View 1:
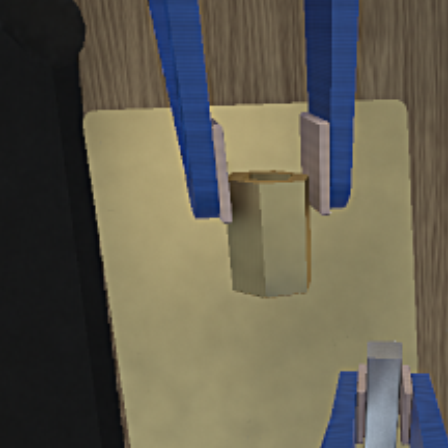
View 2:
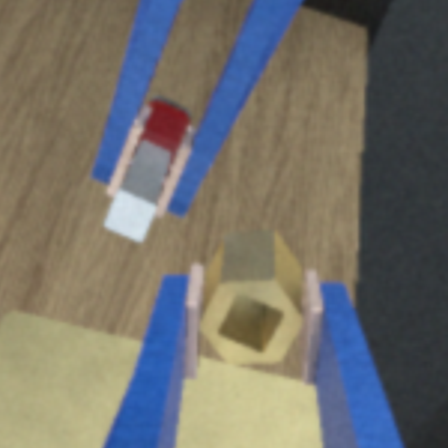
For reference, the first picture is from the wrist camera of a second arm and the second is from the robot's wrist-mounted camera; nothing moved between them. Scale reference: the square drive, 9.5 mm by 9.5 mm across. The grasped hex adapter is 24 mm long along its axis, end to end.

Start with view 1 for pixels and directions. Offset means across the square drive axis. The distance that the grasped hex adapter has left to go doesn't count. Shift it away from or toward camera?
Away
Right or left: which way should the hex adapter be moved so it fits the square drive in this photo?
right
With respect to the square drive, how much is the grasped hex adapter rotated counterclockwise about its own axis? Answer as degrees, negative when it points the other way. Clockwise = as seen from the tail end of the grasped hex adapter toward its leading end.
0
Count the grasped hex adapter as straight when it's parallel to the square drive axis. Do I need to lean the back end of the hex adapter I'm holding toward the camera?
Yes.
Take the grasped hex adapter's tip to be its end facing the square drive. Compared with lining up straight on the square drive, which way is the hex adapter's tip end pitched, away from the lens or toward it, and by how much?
Toward the lens, 6°
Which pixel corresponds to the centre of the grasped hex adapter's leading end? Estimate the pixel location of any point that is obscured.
(273, 285)
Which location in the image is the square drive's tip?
(384, 349)
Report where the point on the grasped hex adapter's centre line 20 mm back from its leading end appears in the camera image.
(268, 197)
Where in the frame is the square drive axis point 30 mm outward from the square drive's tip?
(390, 239)
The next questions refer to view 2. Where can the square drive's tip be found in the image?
(130, 216)
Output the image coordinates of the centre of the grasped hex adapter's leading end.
(253, 269)
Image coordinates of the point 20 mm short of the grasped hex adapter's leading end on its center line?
(251, 313)
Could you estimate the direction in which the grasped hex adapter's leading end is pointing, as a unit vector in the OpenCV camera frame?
[0.04, -0.54, 0.84]
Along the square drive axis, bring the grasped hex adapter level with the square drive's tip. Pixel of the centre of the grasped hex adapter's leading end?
(251, 239)
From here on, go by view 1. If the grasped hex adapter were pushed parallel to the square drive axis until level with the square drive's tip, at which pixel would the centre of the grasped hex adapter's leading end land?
(279, 359)
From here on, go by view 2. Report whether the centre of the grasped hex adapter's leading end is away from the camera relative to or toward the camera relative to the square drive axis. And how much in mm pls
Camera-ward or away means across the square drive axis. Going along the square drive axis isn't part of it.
away, 0.8 mm
